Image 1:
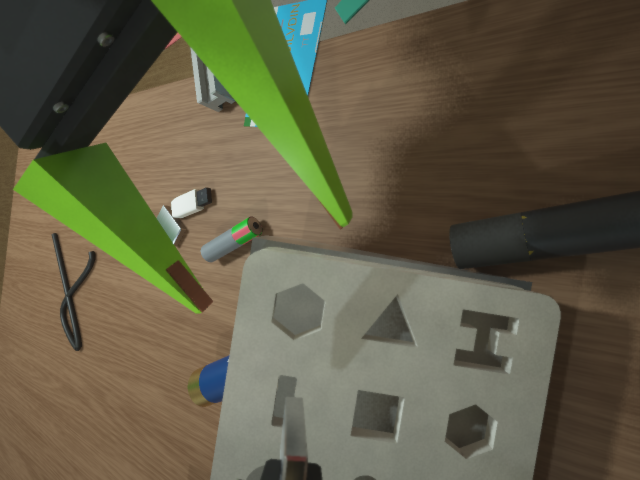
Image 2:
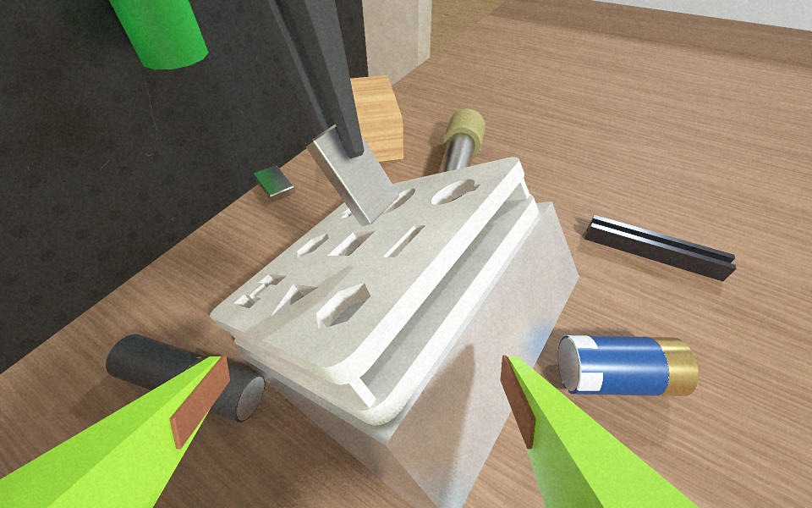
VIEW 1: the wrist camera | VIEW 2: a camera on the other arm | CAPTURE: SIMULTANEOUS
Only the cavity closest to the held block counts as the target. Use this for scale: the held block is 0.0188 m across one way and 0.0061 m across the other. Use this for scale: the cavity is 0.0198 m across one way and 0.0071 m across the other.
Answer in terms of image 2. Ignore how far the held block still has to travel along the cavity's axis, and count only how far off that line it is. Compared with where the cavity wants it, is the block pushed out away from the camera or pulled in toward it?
Pushed out

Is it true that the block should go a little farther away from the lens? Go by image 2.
No

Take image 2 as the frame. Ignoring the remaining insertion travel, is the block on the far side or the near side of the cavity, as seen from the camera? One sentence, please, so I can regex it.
It is on the far side.

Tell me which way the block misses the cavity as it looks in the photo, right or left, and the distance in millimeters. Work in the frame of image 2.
Left, 1.9 millimeters

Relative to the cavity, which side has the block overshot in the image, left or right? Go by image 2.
Left

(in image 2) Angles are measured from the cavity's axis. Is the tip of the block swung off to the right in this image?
Yes.

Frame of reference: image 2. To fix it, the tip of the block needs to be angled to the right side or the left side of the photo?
It needs to be angled to the left side.

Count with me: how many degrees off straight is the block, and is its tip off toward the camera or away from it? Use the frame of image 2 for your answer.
3.0 degrees, toward the camera.

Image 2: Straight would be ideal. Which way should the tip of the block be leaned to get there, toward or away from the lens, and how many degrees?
Away from the lens, 3.0°
